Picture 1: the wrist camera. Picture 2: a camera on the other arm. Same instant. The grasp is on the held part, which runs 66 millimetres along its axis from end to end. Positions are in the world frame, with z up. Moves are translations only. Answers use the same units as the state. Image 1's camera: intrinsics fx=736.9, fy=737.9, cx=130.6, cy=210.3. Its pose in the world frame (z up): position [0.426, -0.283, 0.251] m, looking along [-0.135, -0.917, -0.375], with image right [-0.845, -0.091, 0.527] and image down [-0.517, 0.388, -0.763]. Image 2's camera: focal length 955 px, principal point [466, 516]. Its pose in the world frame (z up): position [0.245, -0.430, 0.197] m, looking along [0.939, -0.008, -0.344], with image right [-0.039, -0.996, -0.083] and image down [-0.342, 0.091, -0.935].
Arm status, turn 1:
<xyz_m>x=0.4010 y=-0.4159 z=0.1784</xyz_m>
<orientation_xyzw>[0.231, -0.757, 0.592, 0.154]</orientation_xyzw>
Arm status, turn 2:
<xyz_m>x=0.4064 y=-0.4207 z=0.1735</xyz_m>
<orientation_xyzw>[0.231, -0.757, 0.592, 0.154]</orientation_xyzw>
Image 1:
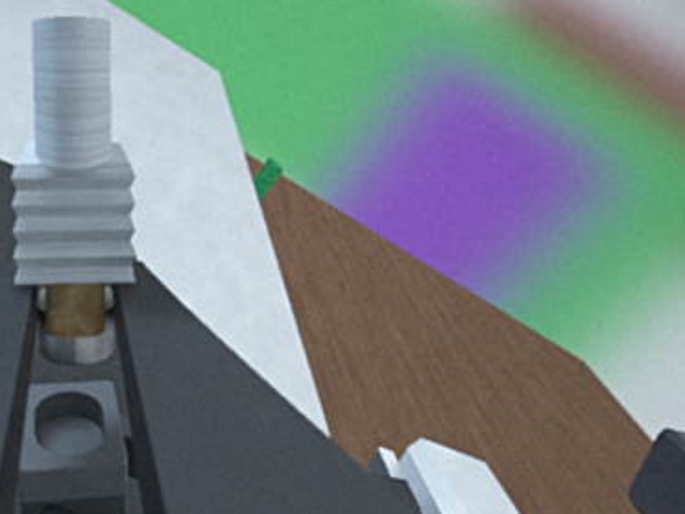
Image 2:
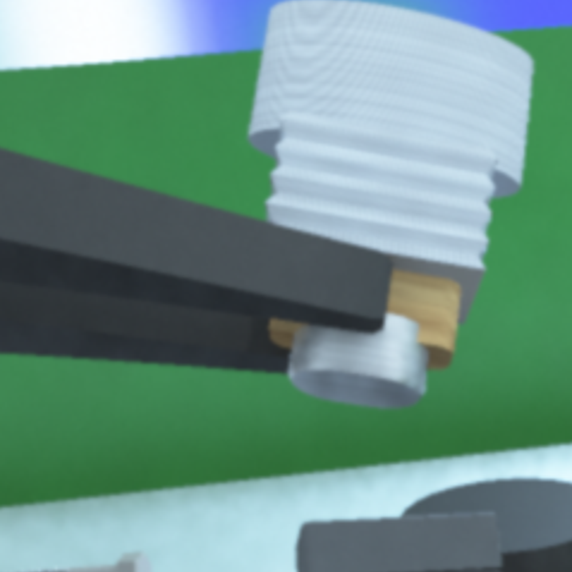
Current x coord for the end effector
0.4064 m

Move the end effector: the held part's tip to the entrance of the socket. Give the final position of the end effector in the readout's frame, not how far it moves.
x=0.3965 y=-0.4245 z=0.1522
